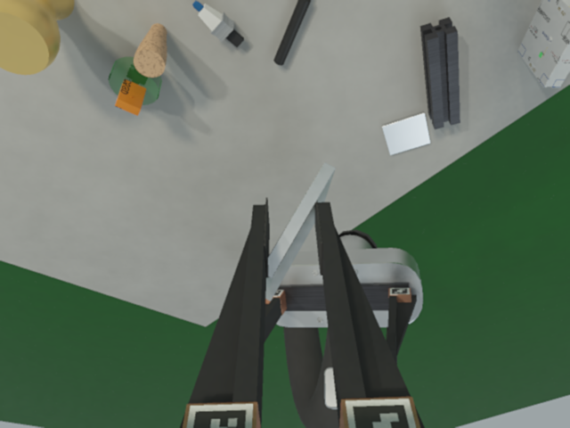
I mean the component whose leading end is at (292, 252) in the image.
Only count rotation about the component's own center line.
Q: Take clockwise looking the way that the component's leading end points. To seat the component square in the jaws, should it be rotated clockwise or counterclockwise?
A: Counterclockwise

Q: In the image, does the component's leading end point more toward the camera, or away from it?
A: Away

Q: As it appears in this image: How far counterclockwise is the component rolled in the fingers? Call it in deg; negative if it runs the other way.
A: -31

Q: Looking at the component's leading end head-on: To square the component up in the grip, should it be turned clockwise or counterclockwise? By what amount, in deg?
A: 31° clockwise

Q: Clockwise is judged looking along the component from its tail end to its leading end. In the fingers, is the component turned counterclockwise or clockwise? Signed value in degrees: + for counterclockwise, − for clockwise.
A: -31
